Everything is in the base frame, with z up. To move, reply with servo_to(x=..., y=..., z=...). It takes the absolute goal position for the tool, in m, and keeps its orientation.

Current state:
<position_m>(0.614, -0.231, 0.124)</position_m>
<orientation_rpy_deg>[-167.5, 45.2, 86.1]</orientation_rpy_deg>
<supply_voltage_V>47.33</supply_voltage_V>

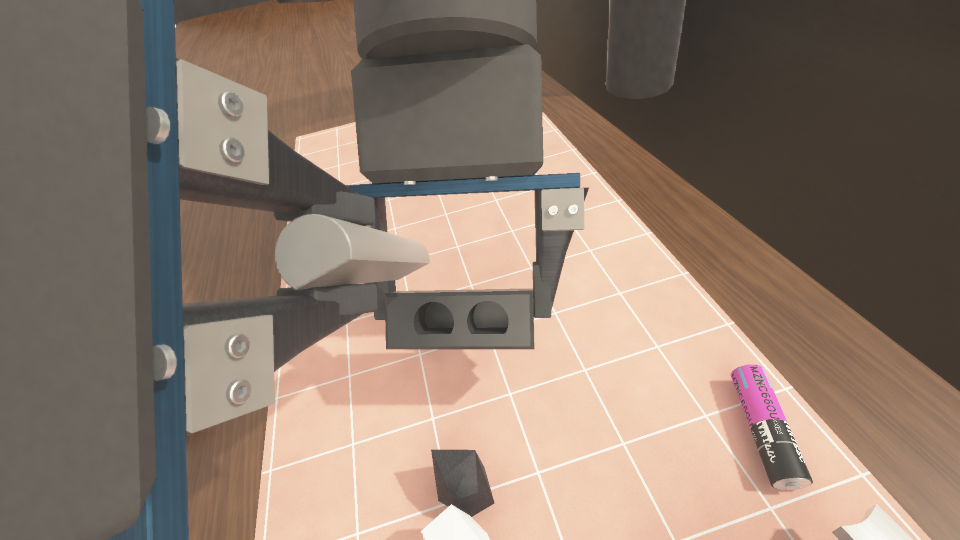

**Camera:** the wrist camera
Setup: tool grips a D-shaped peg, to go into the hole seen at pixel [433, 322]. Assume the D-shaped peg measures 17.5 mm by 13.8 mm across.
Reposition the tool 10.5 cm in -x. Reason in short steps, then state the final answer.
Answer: Now at (0.614, -0.231, 0.124)
Move by (-0.105, 0.000, 0.000)
x: 0.614 - 0.105 = 0.509
y: -0.231 + 0.000 = -0.231
z: 0.124 + 0.000 = 0.124
=> servo_to(x=0.509, y=-0.231, z=0.124)
